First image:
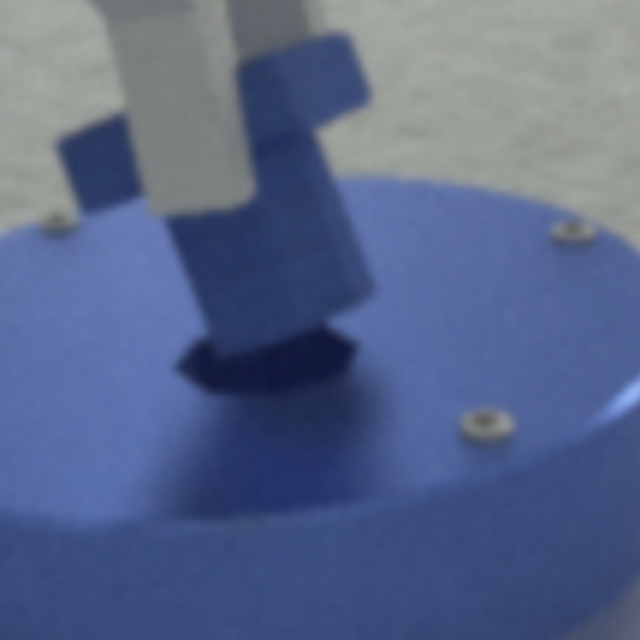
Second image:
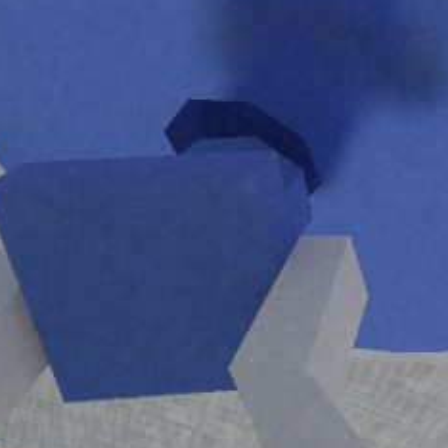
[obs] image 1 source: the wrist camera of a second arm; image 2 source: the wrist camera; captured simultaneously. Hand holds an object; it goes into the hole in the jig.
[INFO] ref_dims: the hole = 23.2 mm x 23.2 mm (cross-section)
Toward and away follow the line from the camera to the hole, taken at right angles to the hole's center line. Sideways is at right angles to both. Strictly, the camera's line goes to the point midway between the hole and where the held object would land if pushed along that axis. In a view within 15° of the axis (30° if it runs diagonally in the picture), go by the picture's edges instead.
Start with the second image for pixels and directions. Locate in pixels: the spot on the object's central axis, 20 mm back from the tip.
(193, 251)

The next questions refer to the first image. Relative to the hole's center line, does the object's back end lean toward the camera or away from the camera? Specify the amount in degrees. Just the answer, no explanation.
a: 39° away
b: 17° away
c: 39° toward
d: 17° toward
b

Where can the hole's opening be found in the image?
(267, 356)

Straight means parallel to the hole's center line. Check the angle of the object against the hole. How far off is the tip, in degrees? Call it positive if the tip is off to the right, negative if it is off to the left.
+16°

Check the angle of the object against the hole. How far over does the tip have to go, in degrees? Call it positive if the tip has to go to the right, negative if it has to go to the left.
-16°

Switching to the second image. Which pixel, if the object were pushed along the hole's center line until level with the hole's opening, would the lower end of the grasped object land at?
(254, 178)

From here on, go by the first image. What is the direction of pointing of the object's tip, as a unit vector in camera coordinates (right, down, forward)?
[0.36, 0.92, 0.15]

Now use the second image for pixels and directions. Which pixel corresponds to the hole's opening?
(244, 158)

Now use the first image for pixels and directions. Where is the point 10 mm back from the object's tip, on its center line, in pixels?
(269, 251)

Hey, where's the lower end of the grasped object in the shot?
(297, 324)

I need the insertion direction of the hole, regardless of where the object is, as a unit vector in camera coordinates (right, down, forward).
[0.09, 0.89, 0.44]

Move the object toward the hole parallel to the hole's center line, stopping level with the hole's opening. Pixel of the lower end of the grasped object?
(300, 357)

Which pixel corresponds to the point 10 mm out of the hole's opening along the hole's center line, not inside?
(260, 285)

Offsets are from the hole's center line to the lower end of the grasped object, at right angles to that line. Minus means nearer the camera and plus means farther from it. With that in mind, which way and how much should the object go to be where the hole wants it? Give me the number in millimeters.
+1.3 mm

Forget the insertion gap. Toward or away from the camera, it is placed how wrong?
Too much toward the camera

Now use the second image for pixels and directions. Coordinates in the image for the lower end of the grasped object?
(242, 198)

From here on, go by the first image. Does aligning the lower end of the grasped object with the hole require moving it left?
Yes

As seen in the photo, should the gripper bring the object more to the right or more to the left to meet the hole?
It should bring it more to the left.

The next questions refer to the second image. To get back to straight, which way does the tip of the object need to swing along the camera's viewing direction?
Toward the camera
